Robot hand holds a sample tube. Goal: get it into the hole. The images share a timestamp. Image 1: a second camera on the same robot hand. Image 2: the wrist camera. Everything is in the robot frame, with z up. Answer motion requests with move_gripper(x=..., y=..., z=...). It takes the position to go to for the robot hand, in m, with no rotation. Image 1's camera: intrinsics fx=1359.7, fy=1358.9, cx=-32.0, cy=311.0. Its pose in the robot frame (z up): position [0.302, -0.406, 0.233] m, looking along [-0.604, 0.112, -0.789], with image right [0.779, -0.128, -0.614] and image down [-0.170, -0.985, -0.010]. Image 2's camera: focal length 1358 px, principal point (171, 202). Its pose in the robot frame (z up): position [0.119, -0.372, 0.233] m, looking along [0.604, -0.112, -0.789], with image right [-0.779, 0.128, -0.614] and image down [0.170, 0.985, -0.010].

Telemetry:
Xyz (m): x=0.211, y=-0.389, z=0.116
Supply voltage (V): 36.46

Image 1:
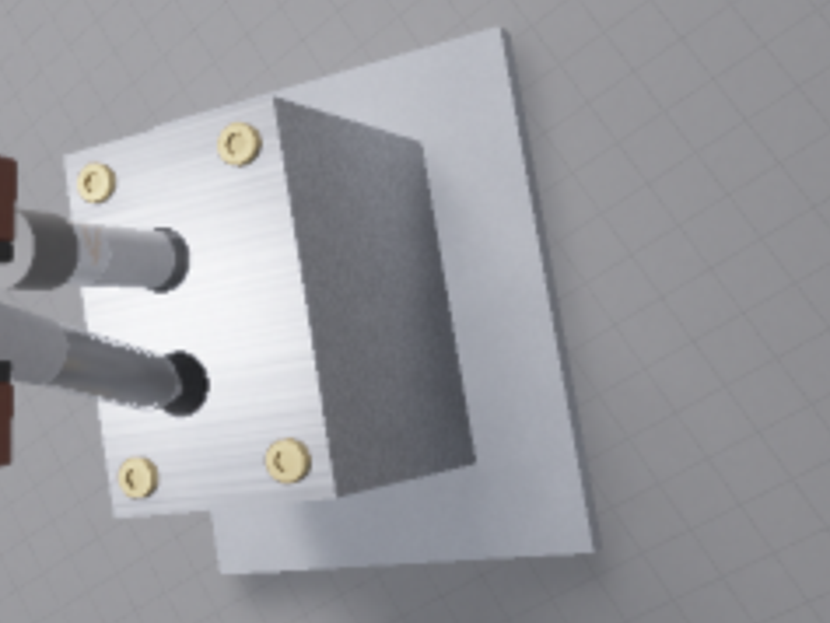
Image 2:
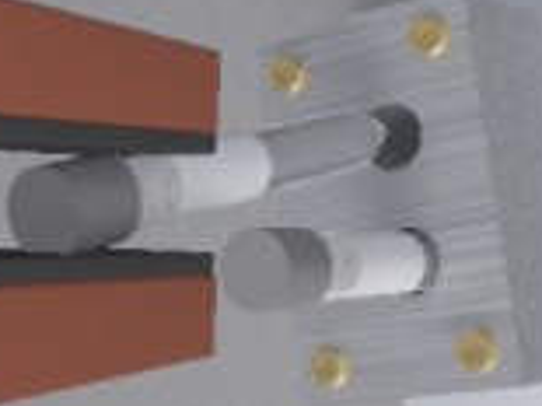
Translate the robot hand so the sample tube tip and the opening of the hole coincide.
move_gripper(x=0.211, y=-0.388, z=0.114)
